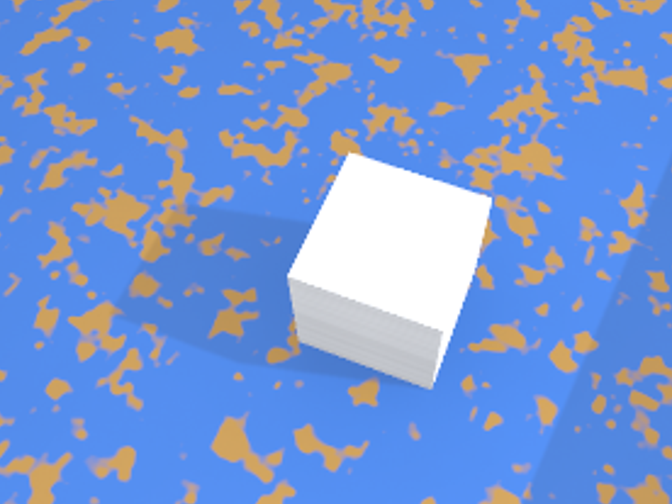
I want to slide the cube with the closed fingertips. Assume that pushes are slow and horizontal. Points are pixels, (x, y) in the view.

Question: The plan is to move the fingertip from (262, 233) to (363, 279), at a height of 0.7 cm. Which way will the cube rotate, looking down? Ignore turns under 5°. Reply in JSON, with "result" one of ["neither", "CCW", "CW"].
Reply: {"result": "neither"}
